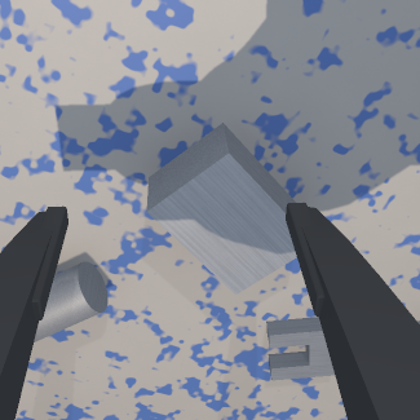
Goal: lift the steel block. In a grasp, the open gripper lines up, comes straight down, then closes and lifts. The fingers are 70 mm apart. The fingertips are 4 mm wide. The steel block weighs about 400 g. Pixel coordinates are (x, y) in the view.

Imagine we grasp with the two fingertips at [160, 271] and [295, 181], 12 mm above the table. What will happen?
It's held firmly, and lifts cleanly.
